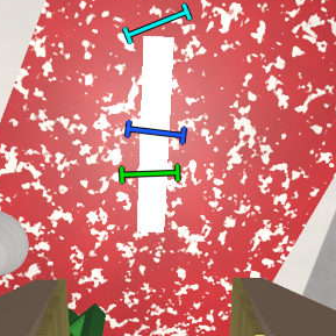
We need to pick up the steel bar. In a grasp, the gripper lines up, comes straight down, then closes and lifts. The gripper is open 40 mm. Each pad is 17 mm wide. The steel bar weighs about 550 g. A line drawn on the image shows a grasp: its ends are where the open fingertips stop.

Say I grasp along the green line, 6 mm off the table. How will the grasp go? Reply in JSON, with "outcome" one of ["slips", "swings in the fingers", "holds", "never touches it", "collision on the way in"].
{"outcome": "holds"}
